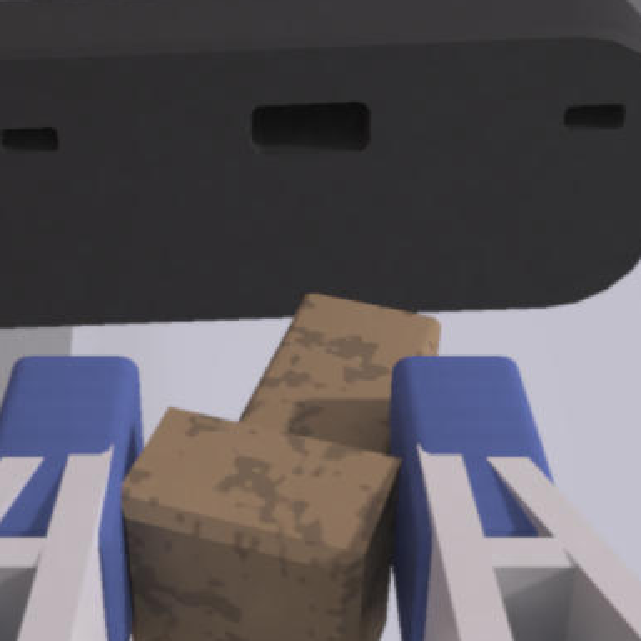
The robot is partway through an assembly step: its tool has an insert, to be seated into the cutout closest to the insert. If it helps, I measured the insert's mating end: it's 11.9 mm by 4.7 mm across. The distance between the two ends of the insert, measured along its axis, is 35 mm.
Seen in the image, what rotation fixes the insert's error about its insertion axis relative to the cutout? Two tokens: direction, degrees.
anticlockwise 2
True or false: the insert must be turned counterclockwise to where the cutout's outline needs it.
True
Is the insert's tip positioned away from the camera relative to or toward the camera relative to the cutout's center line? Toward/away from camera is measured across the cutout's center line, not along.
toward
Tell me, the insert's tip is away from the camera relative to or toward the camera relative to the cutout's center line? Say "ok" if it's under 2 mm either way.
toward
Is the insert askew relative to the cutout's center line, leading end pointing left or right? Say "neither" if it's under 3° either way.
right
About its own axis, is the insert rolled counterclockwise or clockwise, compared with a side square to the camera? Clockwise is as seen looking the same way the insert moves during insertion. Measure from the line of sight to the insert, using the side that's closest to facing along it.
counterclockwise
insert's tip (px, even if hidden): (373, 322)
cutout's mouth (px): (310, 129)
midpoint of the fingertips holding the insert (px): (265, 435)
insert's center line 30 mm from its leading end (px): (258, 568)
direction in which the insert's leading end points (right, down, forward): [0.32, -0.64, 0.69]
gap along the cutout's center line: 41 mm
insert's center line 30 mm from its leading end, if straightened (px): (402, 584)
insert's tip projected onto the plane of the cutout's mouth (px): (347, 94)
